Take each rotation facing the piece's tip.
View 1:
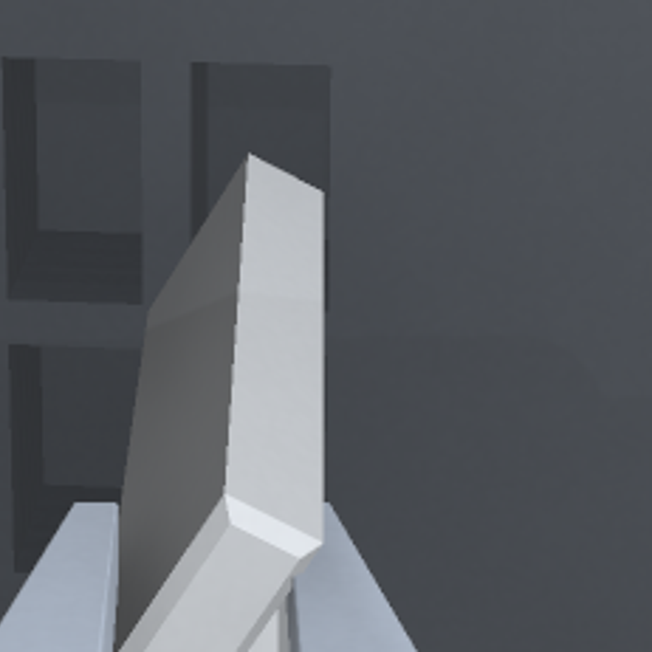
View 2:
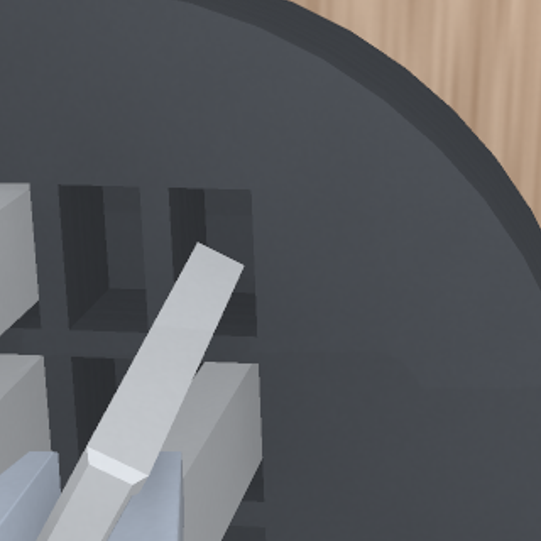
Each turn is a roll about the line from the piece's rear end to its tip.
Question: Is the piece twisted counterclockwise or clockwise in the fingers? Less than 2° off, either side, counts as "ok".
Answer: counterclockwise
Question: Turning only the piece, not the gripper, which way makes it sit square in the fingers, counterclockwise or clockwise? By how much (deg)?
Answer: clockwise, 29°
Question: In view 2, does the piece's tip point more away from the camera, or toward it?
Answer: away
